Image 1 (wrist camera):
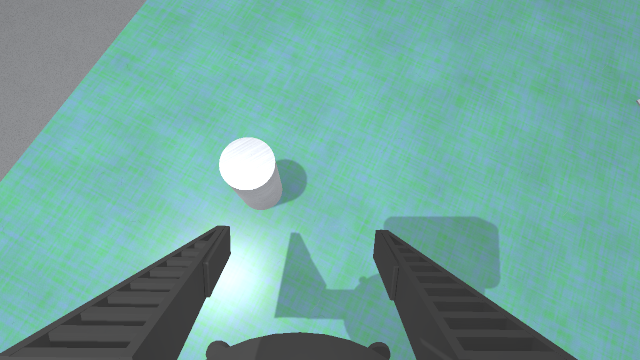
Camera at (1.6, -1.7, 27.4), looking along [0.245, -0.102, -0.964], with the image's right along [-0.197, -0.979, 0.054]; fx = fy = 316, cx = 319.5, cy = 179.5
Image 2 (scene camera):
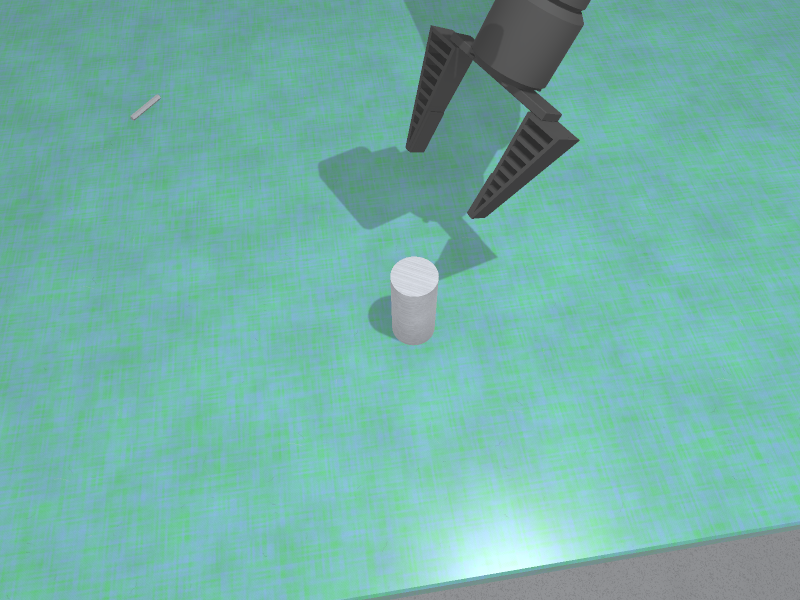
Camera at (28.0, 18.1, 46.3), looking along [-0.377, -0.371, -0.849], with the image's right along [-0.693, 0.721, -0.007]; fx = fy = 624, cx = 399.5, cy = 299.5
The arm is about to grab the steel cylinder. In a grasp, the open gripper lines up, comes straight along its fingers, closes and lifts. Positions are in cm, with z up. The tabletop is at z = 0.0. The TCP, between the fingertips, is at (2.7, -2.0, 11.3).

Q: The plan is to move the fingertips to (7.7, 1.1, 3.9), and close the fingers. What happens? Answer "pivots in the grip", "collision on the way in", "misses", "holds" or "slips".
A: holds

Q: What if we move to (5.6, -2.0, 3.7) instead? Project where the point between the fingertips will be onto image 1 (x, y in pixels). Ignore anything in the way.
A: (295, 211)

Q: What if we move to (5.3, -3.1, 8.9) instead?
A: (313, 198)

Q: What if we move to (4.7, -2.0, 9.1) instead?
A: (296, 211)

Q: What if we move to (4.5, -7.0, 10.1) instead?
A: (384, 193)
